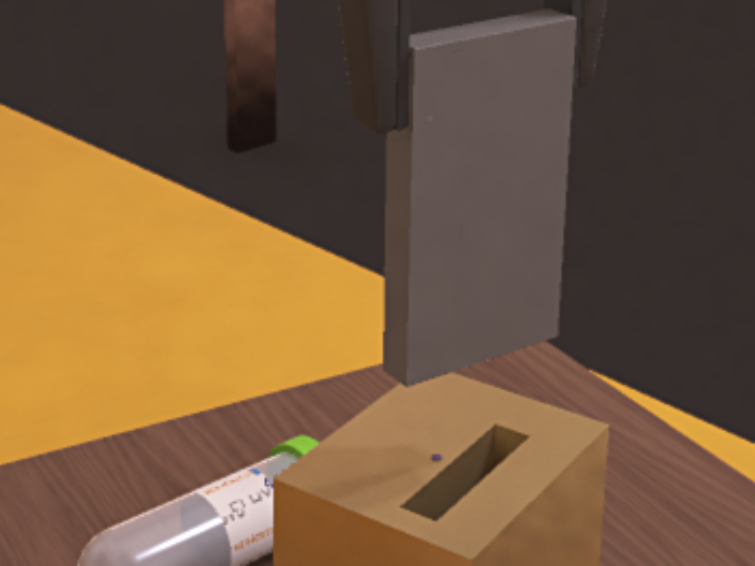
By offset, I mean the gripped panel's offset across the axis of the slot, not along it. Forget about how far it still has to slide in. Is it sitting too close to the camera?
Yes
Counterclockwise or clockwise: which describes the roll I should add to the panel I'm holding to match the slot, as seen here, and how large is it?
Counterclockwise, 21°.
